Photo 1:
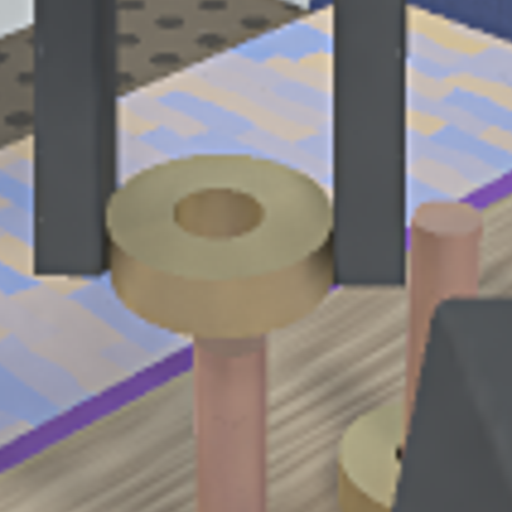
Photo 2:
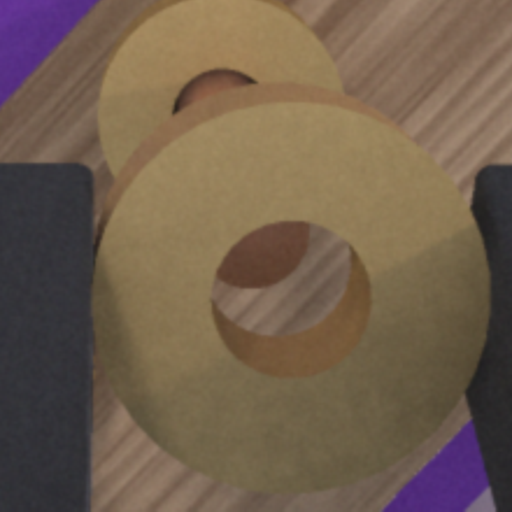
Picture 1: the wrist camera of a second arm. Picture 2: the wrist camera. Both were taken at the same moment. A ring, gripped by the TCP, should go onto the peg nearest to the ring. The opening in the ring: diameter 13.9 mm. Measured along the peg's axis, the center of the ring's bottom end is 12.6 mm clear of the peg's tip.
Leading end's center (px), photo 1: (220, 271)
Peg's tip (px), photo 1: (230, 335)
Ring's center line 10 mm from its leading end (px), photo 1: (218, 218)
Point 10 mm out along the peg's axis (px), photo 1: (229, 282)
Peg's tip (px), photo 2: (251, 233)
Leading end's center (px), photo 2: (277, 263)
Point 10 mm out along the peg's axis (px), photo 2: (259, 265)
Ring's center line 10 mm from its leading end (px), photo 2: (290, 296)
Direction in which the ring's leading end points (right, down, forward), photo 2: [-0.02, -0.07, 1.00]
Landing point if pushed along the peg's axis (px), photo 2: (265, 223)
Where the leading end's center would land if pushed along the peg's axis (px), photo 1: (221, 338)
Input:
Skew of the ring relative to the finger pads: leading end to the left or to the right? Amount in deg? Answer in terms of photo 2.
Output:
0°
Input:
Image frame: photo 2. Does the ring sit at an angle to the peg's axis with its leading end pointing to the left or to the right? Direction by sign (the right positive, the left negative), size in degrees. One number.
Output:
-2
